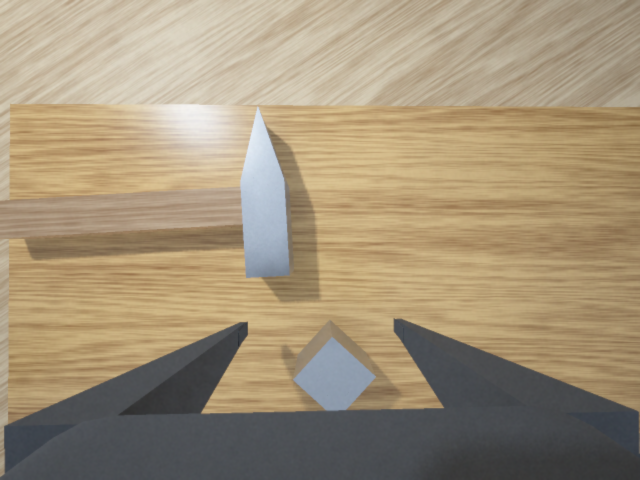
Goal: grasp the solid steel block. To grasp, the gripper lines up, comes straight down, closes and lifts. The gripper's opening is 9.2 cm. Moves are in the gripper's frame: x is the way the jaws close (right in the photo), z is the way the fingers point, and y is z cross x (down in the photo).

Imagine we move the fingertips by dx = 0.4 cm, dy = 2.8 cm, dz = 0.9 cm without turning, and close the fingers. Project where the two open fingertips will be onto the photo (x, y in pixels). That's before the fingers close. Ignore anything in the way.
(258, 364) and (396, 361)

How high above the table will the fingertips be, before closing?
2.2 cm

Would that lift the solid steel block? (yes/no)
yes

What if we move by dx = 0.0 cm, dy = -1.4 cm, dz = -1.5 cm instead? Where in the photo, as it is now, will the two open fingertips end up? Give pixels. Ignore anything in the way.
(240, 312) and (400, 309)
